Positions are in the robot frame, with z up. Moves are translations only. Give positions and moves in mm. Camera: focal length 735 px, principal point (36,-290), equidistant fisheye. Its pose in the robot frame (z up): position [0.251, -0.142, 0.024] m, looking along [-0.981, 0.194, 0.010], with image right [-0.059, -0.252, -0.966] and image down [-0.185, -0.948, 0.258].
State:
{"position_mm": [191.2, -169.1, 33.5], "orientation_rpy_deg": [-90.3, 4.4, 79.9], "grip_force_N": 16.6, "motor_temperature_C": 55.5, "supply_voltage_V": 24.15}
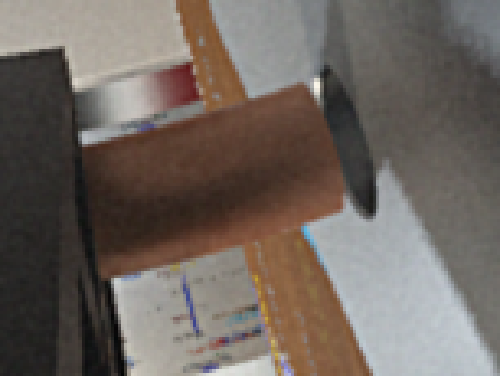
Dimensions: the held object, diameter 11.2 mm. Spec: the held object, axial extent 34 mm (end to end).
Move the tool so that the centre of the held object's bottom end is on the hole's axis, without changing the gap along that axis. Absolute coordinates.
[191.5, -169.3, 33.5]
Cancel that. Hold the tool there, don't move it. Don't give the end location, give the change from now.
[0.0, 0.0, 0.0]
